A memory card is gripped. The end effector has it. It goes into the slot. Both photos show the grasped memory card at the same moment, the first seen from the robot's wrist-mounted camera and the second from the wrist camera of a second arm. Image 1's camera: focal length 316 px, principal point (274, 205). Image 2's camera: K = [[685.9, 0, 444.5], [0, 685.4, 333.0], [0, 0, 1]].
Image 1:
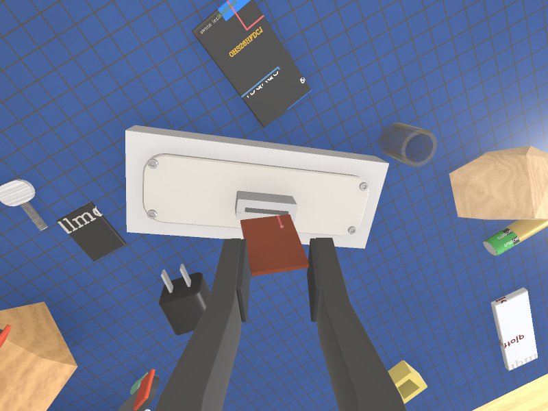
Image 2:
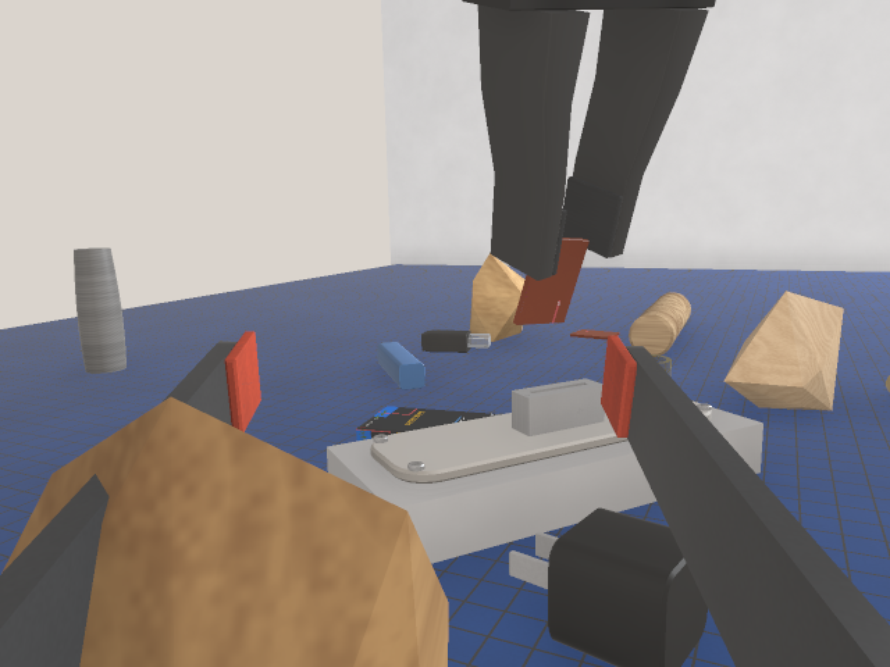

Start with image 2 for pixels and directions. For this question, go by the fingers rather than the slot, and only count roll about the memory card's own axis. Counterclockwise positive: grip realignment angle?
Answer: +3°
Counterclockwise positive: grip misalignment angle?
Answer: -3°
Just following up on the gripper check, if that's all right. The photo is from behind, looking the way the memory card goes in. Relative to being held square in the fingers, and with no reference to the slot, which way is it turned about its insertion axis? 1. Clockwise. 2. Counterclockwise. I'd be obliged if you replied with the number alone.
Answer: 1
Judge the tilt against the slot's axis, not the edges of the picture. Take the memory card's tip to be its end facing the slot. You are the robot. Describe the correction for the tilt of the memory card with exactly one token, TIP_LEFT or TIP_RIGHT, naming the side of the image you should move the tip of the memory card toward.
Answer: TIP_RIGHT
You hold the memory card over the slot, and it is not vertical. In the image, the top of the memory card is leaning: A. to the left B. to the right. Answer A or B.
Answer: B
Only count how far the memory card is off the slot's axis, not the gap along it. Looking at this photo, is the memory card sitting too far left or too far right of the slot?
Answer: It's sitting too far left.
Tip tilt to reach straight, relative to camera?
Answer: 9° toward the camera.
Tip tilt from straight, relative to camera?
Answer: 9° away from the camera.
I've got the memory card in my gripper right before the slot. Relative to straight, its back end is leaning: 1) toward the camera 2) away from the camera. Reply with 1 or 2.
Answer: 1
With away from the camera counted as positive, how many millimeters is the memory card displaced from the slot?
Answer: 2.3 mm
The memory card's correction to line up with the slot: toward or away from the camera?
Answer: Toward
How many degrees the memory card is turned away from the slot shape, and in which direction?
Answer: 10° counterclockwise
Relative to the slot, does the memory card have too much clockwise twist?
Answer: No.
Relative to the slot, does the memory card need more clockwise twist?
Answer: Yes.
